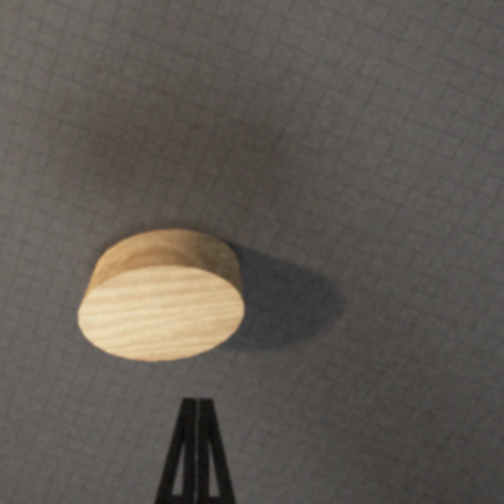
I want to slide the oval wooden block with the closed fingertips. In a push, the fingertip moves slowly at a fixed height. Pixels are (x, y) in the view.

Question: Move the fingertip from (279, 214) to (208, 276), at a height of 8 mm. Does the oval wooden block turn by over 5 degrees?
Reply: Yes
